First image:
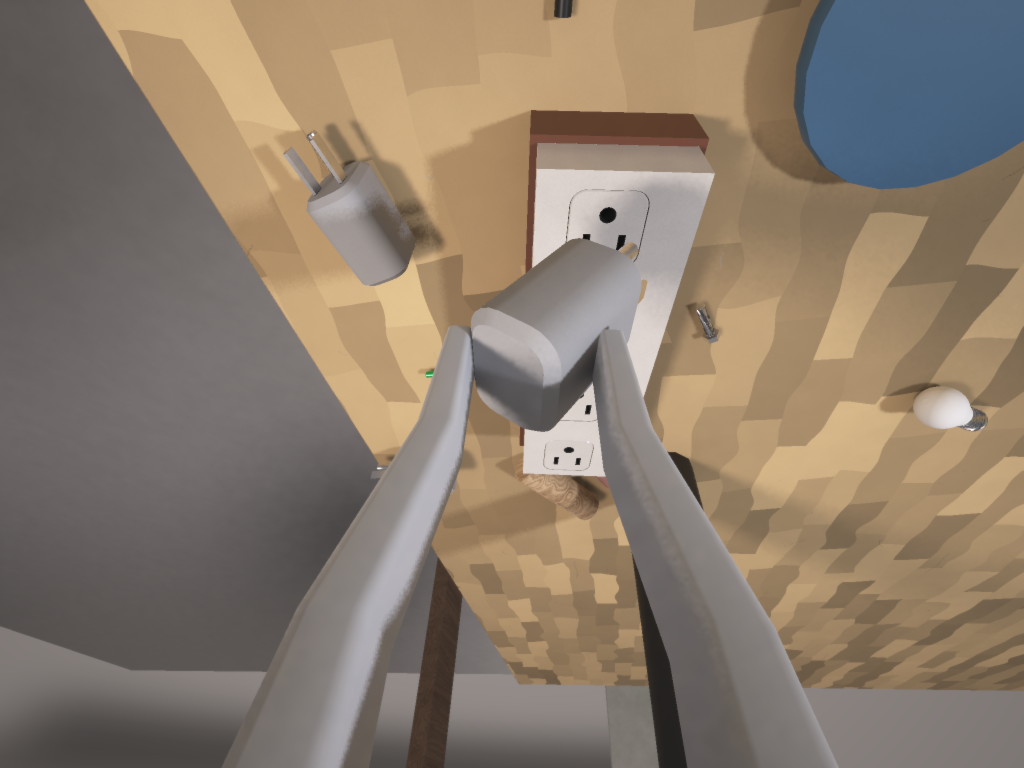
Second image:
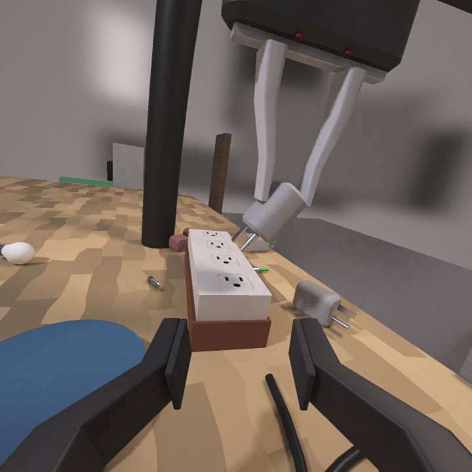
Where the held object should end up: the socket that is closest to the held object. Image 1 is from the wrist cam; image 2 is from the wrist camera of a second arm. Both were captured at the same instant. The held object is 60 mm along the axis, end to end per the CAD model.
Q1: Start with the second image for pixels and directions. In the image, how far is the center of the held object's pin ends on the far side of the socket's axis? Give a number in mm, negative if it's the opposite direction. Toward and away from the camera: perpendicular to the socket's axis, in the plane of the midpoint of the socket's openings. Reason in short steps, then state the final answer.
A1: The second image: leading end at (239, 248), socket at (235, 281)
The first image: leading end at (628, 266), socket at (605, 230)
Let g be the gap along the axis, d the offset away from the second image's camera, and s the offset to the right in the second image
s ≈ -0.9 mm
In the second image it looks 25.8 mm out along the axis: 0.89 g + 0.45 d = 25.8
In the first image it looks 4.6 mm across the axis (right is positive): -0.58 d - 0.82 s = 4.6
Solving: g = 32.4 mm, d = -6.7 mm
Final answer: -6.7

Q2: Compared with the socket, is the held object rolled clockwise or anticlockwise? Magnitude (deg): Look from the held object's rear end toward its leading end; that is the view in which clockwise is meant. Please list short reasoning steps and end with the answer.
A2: Across its leading end, its midline runs from (232, 243) to (245, 253)
Matched to the socket, that would run from (232, 243) to (245, 253)
So it's rolled about 0°
Final answer: 0 degrees

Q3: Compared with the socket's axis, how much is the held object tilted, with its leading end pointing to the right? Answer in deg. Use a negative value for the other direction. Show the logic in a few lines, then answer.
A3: Leading end at (239, 248)
50 mm back along its center line: (282, 200)
If it were straight, that would be at (249, 183)
The difference has a component of 36.6 px to the right
At about 1.34 px/mm, that's 36.6 / 1.34 = 27.3 mm
Its rear end leans asin(27.3 / 50) = 33° that way, so its leading end points to the left
Final answer: -33

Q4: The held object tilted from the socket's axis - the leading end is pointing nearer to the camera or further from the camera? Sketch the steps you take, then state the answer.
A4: If it were straight, the held object would be seen about 72° from end-on
It's seen about 84° from end-on
Its rear end leans 84 - 72 = 12° further from the camera, so its leading end points nearer to the camera
Final answer: nearer
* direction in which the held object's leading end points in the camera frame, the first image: [0.60, -0.58, 0.55]
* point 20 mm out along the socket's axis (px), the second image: (238, 259)
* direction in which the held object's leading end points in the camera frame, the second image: [-0.67, 0.74, 0.07]
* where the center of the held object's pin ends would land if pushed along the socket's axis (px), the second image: (233, 285)
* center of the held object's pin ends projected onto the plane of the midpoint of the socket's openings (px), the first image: (616, 214)

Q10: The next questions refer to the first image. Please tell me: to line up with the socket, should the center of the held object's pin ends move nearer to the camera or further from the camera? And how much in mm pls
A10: further, 4.8 mm

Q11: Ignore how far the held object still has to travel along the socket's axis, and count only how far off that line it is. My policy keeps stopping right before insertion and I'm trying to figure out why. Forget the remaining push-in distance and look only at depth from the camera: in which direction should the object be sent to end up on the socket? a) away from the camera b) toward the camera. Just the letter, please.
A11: a
